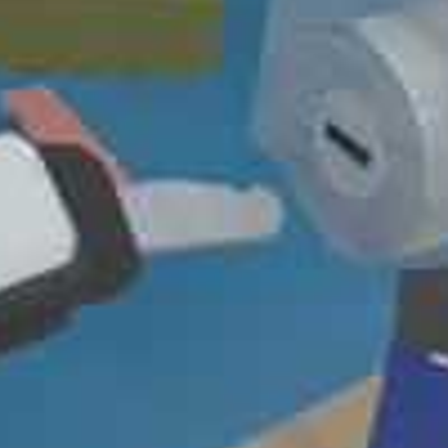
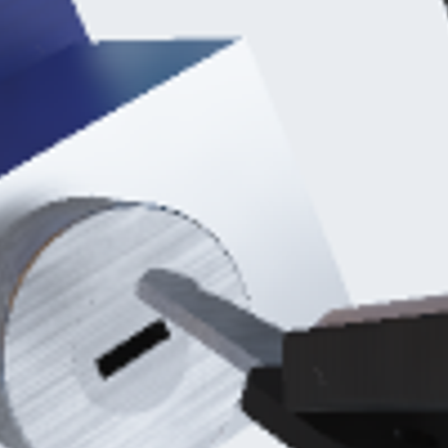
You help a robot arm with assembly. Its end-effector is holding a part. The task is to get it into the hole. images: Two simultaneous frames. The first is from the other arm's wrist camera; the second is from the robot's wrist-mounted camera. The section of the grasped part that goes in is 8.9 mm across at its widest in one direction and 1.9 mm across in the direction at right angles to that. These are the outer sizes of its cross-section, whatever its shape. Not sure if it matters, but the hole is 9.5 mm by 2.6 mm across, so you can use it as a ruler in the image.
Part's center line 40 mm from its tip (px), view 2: [393, 439]
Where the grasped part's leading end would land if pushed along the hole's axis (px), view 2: [117, 269]
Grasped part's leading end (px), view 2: [158, 278]
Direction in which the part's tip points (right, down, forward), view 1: [0.73, -0.02, 0.69]
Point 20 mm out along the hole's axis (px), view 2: [230, 376]
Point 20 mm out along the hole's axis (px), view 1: [222, 177]
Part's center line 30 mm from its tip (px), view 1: [99, 220]
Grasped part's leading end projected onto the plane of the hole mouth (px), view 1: [327, 191]
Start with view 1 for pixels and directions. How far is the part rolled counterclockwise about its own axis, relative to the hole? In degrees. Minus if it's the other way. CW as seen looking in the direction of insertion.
-33
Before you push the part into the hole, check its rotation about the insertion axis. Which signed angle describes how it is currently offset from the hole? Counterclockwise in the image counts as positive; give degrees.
-33°
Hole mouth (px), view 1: [348, 145]
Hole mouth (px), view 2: [132, 348]
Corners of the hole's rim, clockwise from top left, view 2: [93, 360], [161, 316], [170, 336], [102, 380]
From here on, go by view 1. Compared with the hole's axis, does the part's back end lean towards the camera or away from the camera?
Towards
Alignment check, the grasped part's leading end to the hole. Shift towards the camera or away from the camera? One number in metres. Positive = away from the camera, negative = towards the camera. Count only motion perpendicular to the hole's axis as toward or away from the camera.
-0.0072
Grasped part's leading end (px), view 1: [275, 205]
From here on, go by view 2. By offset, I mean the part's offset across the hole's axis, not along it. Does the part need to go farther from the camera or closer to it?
Farther from the camera, by 4.2 mm.
